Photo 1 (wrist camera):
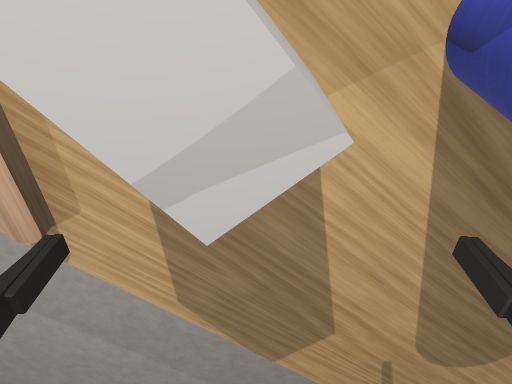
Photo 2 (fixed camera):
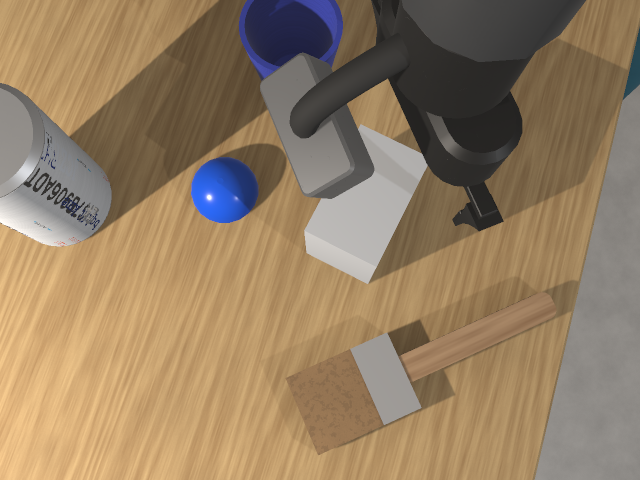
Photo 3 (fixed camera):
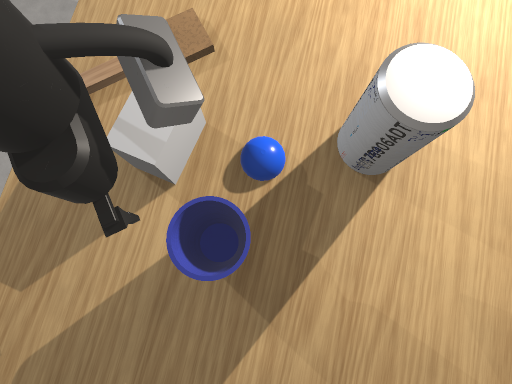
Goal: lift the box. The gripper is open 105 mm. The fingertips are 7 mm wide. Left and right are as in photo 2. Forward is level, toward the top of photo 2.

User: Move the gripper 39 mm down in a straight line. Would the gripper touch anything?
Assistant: No
